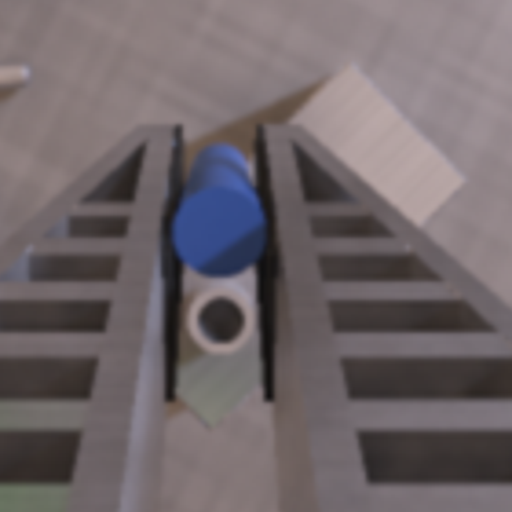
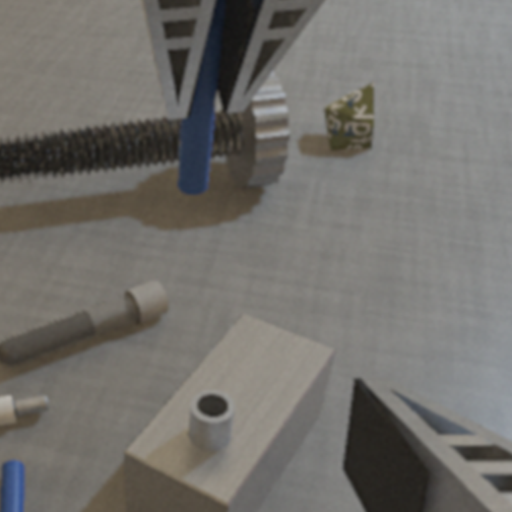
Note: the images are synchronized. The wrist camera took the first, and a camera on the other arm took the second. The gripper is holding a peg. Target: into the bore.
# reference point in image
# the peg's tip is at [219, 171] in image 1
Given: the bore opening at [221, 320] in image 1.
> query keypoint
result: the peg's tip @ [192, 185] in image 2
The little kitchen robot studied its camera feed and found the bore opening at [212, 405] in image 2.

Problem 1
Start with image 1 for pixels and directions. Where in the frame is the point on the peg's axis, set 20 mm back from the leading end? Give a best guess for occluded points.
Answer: [219, 191]
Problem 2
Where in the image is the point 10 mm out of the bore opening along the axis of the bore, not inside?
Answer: [221, 331]
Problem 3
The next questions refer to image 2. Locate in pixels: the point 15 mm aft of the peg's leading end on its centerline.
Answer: [197, 124]
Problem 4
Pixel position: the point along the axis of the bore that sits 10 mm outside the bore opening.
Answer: [215, 377]
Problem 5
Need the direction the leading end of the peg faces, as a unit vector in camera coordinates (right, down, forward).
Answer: [-0.01, 0.62, 0.78]
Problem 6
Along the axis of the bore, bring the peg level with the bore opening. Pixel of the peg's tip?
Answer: [185, 338]
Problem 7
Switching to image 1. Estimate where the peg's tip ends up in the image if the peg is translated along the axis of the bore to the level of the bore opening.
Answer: [219, 168]
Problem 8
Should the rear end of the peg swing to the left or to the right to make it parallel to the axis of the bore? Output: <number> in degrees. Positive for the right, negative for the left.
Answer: 0
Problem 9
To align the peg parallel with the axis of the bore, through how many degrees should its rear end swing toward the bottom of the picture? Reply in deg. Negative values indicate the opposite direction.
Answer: -5
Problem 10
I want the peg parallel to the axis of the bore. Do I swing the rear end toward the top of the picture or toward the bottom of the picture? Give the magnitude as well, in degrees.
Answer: 5 deg up
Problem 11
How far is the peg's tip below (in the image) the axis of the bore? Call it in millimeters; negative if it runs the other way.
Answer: -25.3
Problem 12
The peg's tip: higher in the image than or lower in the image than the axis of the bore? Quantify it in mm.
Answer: 25.3 mm higher
